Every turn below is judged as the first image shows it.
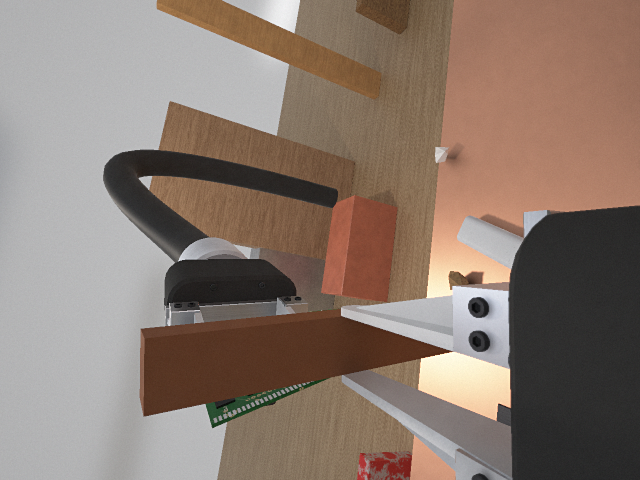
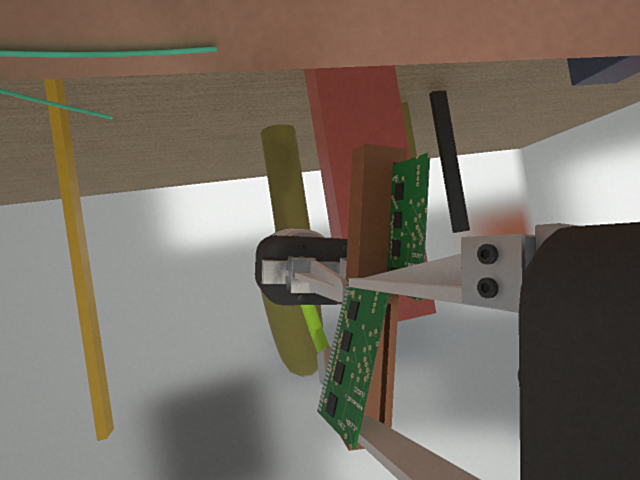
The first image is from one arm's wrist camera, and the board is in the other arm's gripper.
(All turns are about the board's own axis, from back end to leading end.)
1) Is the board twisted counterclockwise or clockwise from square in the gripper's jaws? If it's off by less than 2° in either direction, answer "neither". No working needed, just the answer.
Counterclockwise
